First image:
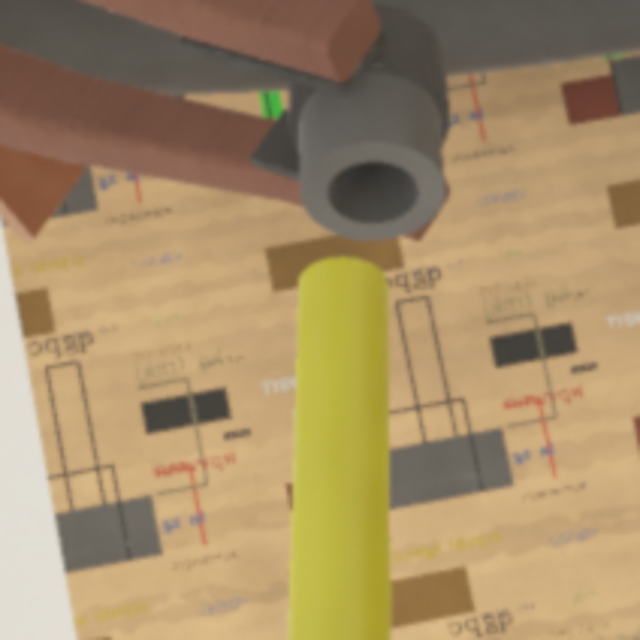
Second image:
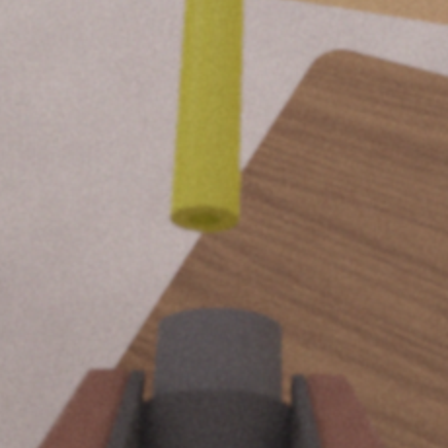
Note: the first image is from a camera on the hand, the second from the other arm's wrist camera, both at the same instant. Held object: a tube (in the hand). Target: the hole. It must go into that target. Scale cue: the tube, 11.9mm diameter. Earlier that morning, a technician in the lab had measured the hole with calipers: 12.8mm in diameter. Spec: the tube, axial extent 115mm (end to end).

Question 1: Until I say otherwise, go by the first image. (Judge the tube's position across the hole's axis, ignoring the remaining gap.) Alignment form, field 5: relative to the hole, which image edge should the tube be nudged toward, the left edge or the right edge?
Right edge
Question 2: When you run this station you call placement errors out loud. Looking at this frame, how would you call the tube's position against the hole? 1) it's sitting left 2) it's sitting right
1
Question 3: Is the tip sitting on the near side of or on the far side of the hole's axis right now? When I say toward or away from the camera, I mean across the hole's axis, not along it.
Near side
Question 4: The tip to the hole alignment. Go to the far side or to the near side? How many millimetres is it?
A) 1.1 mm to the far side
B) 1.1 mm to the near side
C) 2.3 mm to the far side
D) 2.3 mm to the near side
C
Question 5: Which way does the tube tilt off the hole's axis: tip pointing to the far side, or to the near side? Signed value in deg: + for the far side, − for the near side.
0
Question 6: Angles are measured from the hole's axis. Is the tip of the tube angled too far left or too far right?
Too far right
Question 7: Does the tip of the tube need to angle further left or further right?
Further left
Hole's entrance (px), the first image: (373, 193)
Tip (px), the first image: (343, 285)
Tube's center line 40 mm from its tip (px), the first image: (340, 558)
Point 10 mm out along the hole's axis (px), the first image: (375, 250)
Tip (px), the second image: (204, 219)
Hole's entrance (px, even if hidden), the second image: (220, 328)
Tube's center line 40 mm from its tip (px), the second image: (213, 26)
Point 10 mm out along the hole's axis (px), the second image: (222, 269)
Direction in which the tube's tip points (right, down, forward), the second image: [0.00, 0.85, -0.52]
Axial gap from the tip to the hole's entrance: 17.4 mm
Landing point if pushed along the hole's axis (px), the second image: (198, 320)
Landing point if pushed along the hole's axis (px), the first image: (340, 183)
